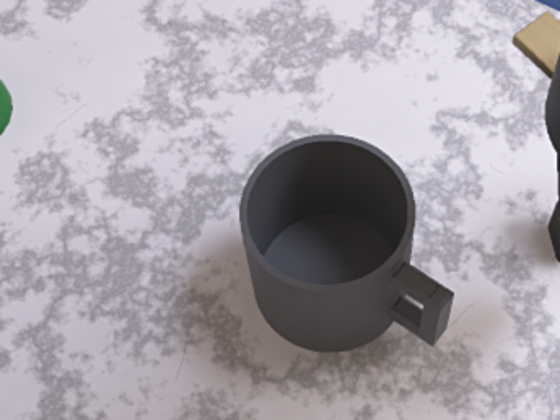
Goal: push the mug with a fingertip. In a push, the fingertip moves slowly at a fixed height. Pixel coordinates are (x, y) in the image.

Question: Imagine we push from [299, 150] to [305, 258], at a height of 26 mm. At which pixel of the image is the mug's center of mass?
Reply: [338, 259]

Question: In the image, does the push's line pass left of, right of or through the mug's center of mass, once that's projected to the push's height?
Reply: Left of it

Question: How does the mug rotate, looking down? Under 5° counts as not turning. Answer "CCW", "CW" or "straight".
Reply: CCW
